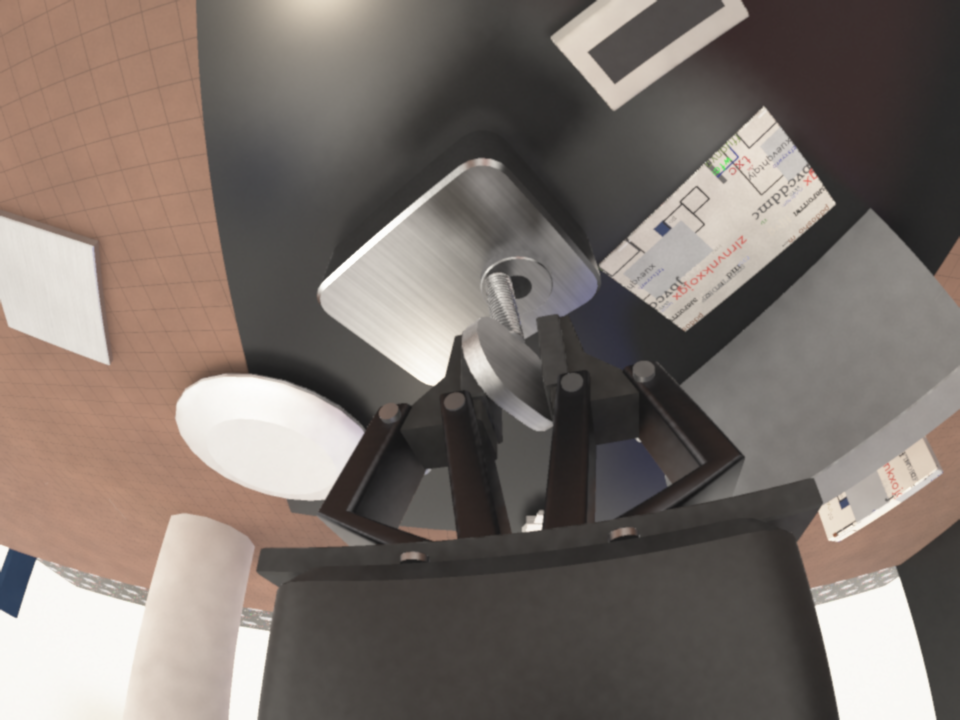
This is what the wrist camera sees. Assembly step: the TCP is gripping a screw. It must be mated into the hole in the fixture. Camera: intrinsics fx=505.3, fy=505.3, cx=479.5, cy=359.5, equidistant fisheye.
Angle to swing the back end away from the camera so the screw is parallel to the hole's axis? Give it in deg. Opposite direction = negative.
+1
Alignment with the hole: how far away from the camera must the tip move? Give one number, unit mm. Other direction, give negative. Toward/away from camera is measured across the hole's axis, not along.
+3.1
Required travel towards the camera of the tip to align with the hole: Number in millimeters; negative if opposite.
-3.1
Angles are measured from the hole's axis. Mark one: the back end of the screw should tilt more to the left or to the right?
left
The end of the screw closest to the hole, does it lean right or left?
It leans left.
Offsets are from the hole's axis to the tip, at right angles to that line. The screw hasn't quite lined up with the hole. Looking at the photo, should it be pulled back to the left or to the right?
It should be pulled back to the right.
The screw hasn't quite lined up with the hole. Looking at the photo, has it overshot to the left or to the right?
It has overshot to the left.
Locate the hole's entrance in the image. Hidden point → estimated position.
[516, 287]
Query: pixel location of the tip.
[498, 282]
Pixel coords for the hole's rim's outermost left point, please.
[501, 288]
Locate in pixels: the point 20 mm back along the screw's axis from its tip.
[506, 327]
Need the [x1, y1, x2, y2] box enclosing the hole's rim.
[501, 275, 531, 299]
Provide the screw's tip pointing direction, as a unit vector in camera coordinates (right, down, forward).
[-0.09, -0.70, 0.71]
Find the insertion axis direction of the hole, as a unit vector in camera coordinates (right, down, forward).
[0.00, -0.72, 0.69]
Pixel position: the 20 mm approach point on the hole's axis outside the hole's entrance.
[520, 332]
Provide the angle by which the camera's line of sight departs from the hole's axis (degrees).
38
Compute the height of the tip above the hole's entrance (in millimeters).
1.2
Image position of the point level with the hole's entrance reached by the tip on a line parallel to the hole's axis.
[497, 280]
